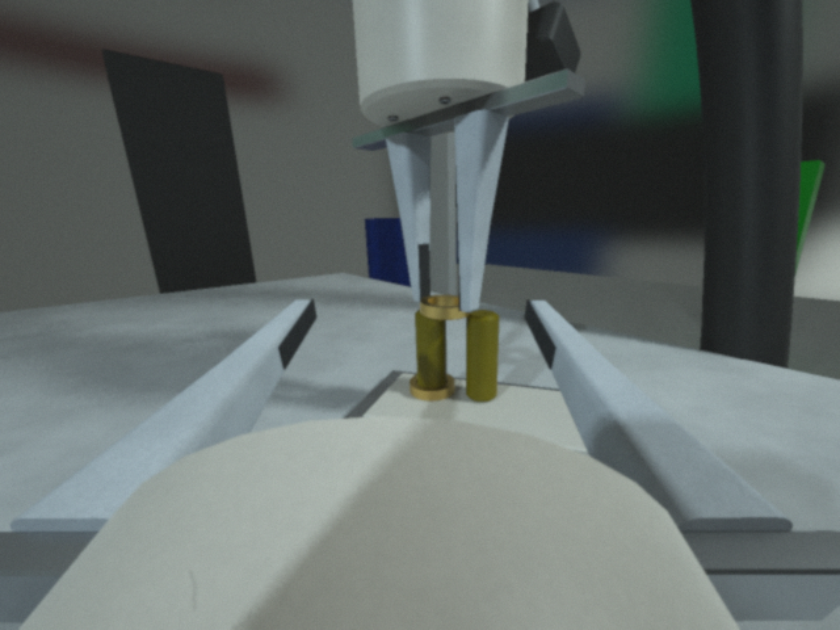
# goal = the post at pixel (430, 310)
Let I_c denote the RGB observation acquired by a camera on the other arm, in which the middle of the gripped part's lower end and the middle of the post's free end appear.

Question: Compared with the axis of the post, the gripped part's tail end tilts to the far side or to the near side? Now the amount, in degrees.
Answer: 3° to the near side

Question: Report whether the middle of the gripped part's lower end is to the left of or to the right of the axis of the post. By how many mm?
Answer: 9 mm right

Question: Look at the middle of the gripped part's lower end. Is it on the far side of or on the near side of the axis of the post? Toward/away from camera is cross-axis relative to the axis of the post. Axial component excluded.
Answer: near side

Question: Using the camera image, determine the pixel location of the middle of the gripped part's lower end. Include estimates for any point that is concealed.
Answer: (445, 312)

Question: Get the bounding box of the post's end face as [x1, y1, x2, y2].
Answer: [417, 307, 442, 313]

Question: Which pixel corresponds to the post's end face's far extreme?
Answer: (430, 307)

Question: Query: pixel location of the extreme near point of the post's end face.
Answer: (430, 313)

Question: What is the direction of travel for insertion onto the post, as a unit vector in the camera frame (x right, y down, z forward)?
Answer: [0.02, 0.96, 0.27]

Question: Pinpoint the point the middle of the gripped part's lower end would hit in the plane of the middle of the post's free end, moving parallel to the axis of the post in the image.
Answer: (445, 314)
